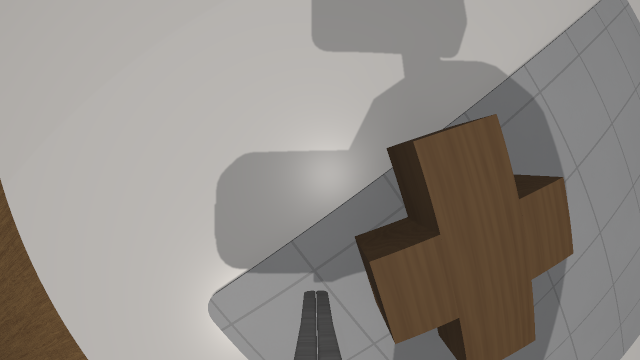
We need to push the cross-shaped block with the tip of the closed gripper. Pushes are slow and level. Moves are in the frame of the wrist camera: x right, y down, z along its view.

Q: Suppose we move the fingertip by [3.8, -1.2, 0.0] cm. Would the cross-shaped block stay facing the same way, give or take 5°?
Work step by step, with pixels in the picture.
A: The push goes from [316, 298] to [428, 260].
In the picture, it goes mostly right.
The center of mass is at [468, 247]. Projected to the push's height, it's at [464, 245].
The push's line passes through the center of mass.
Pushing right, through the center of mass, slides it with almost no turn.
Answer: Yes.

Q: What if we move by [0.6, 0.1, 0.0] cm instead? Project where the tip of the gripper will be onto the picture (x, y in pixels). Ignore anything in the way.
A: [333, 300]
